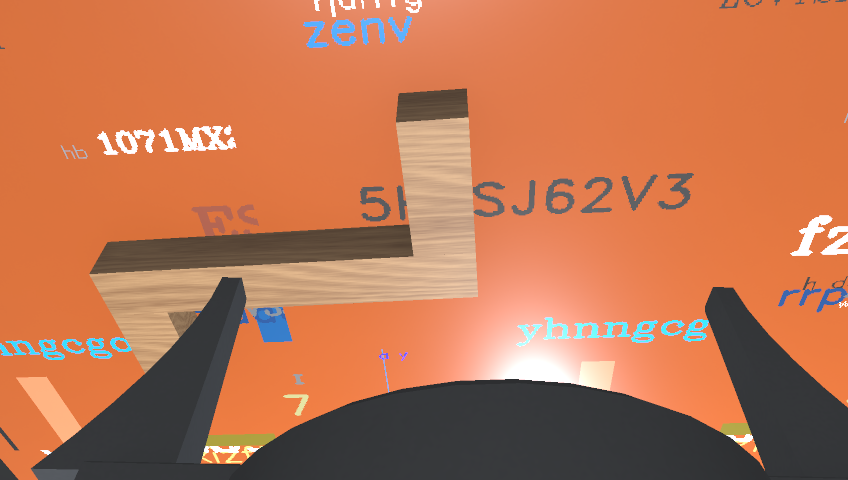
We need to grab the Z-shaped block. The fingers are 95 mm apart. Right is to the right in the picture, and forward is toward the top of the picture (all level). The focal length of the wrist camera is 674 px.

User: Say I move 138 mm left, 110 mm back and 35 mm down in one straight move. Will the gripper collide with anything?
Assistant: No.
